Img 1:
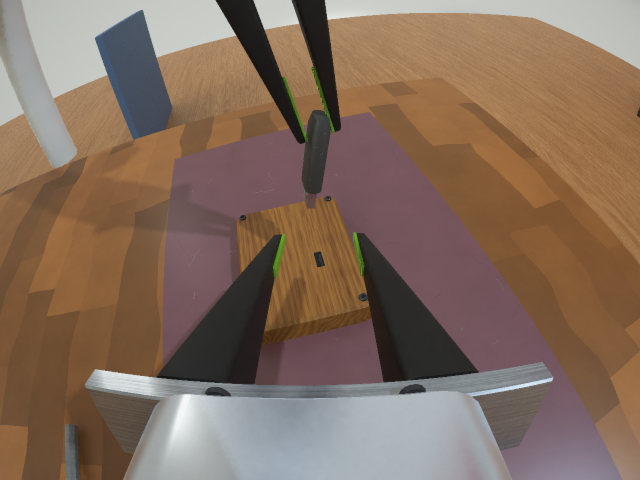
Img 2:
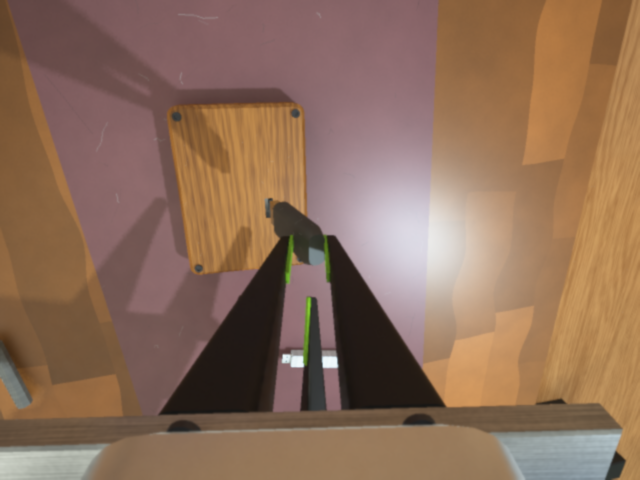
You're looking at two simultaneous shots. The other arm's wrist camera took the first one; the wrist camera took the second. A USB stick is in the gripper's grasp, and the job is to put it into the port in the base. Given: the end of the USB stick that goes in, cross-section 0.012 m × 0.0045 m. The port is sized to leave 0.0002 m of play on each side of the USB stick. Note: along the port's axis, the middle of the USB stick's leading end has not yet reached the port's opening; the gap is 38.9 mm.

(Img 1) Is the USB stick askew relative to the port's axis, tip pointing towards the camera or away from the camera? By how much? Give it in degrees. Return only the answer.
1 degree towards
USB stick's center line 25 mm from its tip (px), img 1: (313, 164)
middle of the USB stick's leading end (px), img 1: (308, 202)
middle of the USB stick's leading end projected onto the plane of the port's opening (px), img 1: (316, 247)
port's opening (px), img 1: (319, 259)
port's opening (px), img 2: (269, 208)
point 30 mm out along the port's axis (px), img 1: (313, 224)
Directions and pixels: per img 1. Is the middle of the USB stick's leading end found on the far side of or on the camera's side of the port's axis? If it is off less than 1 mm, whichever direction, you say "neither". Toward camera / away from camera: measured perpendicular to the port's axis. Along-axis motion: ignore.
far side
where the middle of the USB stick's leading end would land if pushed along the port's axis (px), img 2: (268, 192)
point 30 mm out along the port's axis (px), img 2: (273, 224)
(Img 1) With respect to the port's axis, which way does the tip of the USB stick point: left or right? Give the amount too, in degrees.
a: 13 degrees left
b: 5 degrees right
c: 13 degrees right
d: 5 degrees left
a
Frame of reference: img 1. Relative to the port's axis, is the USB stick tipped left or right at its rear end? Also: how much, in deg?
13 degrees right
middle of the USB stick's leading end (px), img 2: (274, 211)
